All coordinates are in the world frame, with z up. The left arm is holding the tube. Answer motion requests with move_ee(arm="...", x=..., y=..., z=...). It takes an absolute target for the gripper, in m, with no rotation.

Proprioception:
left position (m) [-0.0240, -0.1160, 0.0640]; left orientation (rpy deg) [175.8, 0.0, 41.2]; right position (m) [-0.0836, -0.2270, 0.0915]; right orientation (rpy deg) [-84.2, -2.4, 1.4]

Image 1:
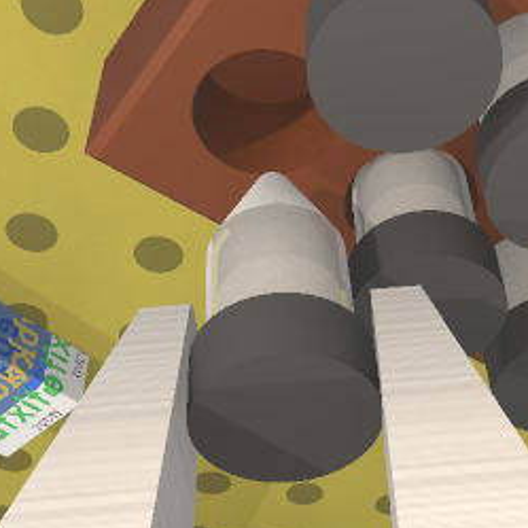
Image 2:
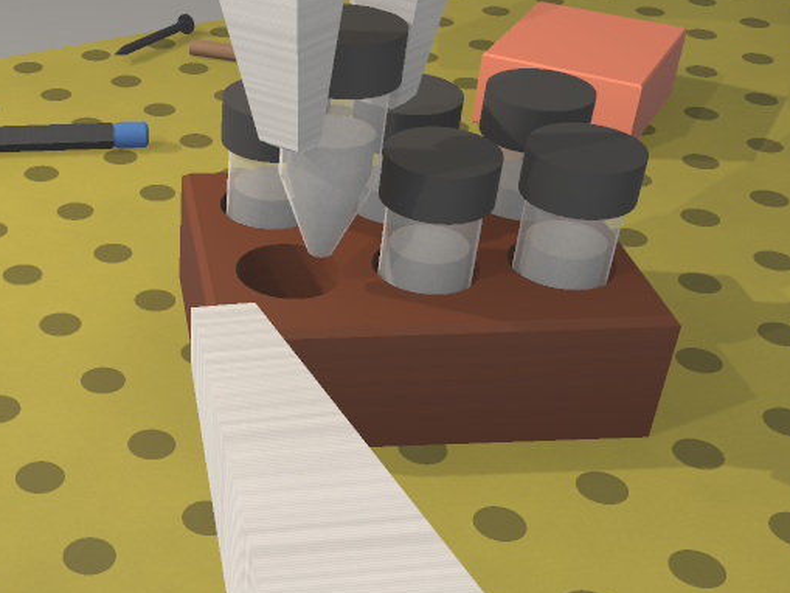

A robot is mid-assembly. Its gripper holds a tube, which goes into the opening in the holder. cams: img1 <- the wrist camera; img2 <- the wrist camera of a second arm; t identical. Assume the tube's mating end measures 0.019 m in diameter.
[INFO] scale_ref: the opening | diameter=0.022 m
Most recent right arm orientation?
[-84.2, -2.4, 1.4]
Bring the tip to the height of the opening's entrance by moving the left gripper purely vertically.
move_ee(arm="left", x=-0.0240, y=-0.1160, z=0.0565)
